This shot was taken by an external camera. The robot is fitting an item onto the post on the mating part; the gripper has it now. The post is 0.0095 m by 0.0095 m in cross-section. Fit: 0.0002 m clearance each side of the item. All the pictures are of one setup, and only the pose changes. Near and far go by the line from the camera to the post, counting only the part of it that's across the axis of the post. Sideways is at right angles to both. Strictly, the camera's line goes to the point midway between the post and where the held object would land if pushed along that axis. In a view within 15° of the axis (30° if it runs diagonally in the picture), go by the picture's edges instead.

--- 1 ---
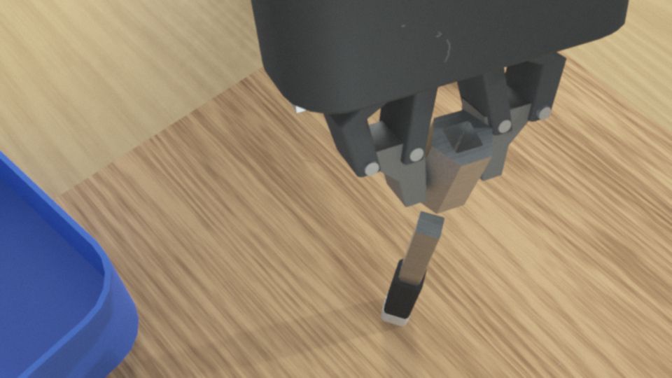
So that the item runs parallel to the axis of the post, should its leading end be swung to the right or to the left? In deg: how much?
right, 3 degrees
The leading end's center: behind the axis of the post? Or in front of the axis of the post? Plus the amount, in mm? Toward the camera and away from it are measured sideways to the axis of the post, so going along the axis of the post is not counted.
behind, 3.6 mm
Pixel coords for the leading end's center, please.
[438, 187]
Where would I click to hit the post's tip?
[430, 224]
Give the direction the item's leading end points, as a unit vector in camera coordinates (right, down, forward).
[-0.11, 0.50, 0.86]

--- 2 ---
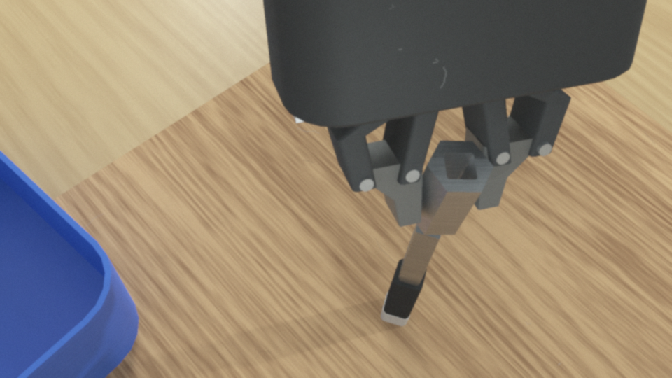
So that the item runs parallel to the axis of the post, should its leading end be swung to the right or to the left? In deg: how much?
right, 3 degrees
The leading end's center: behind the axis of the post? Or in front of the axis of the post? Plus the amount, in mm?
in front, 1.3 mm
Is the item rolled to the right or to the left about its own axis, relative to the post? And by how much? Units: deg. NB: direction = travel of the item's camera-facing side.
right, 19 degrees
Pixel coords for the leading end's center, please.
[436, 211]
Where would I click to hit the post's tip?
[430, 224]
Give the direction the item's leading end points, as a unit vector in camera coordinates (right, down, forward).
[-0.11, 0.48, 0.87]

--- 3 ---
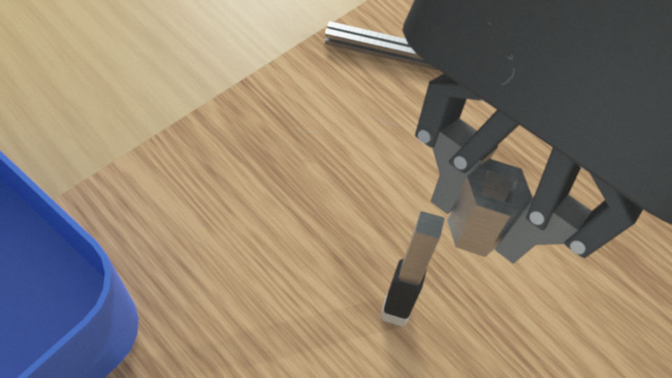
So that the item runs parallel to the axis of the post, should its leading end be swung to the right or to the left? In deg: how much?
0 degrees
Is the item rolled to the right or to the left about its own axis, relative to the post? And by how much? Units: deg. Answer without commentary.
left, 3 degrees
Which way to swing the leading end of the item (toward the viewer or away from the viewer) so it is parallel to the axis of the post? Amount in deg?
0 degrees
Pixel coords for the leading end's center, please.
[475, 230]
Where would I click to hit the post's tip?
[430, 224]
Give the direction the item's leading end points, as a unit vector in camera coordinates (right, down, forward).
[-0.06, 0.50, 0.86]

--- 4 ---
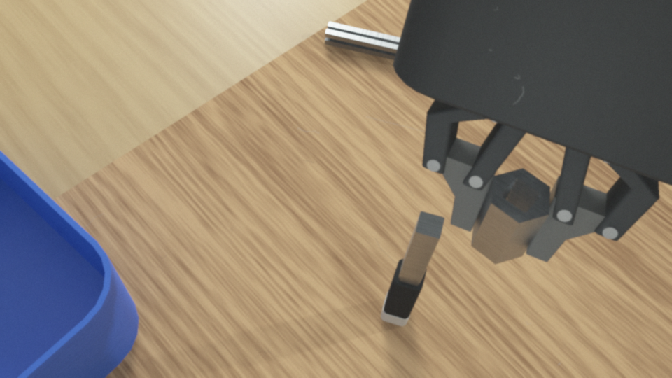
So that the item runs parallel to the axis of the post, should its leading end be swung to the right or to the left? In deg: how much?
left, 2 degrees
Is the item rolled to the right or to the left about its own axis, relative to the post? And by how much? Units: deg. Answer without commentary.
left, 26 degrees
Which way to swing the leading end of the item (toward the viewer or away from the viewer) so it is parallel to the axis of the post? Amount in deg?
away, 1 degree
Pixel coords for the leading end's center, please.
[497, 238]
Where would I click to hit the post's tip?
[430, 224]
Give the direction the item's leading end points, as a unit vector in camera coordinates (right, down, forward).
[-0.04, 0.52, 0.85]

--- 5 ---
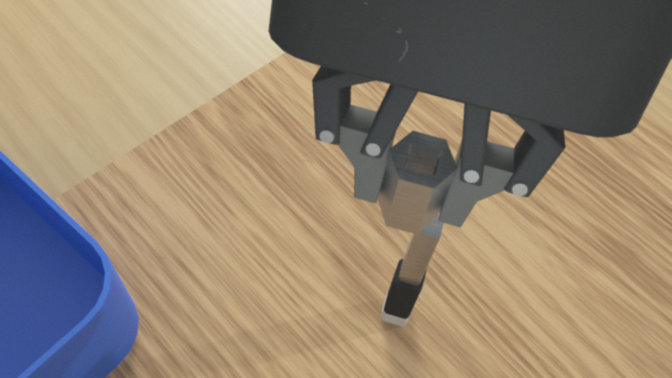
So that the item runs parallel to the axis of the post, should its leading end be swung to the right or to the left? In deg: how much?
0 degrees
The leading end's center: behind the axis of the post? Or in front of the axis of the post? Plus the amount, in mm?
in front, 6.8 mm
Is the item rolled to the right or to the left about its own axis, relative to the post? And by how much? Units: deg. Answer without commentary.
0 degrees
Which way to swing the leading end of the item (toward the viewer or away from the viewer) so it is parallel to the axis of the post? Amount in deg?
0 degrees
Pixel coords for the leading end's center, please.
[407, 207]
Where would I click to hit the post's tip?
[430, 224]
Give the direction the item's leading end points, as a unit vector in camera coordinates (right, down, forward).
[-0.06, 0.50, 0.86]
